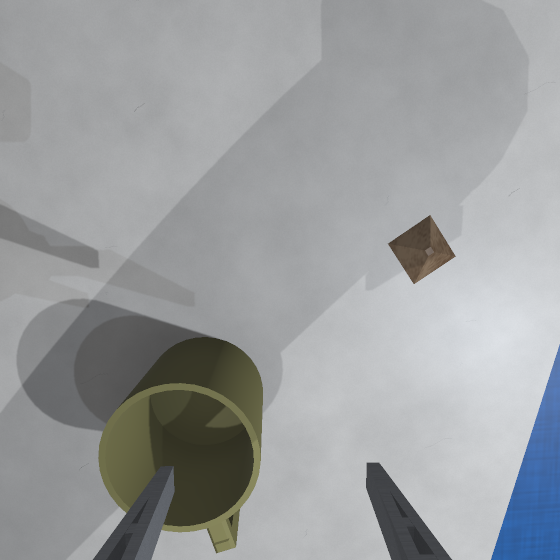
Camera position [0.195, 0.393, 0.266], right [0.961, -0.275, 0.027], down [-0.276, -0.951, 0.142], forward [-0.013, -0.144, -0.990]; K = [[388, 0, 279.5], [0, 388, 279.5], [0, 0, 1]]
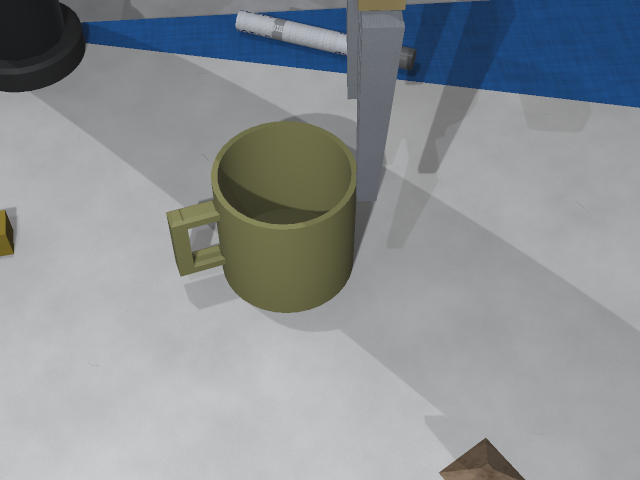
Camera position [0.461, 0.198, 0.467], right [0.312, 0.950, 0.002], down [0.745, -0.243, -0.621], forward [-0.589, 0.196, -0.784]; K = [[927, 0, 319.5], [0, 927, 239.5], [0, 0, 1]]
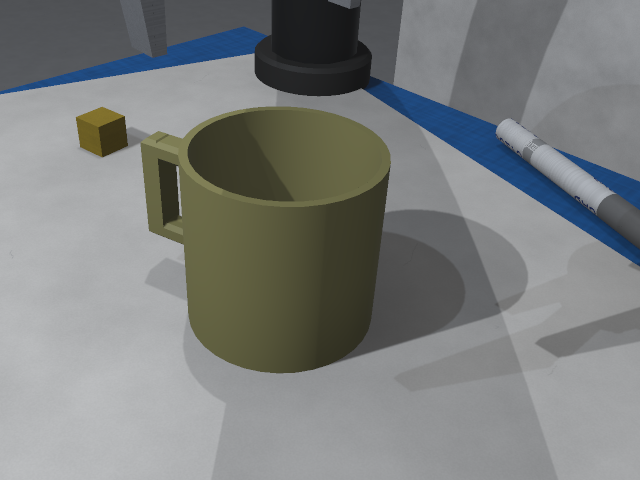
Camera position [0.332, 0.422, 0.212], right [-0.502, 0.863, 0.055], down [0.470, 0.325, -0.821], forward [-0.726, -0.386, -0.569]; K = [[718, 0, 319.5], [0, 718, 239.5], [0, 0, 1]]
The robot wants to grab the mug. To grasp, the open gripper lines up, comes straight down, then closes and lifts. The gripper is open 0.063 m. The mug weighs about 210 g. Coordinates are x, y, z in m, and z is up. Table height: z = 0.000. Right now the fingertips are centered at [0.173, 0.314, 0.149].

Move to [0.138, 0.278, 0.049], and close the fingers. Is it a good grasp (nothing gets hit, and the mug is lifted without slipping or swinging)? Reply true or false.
true

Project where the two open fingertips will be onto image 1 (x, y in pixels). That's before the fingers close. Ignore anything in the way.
[177, 439] and [283, 437]

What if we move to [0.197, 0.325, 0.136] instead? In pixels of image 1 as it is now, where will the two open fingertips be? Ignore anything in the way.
[237, 410] and [413, 407]

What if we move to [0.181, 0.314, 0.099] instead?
[216, 403] and [355, 401]

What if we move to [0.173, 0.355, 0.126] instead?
[153, 341] and [324, 340]
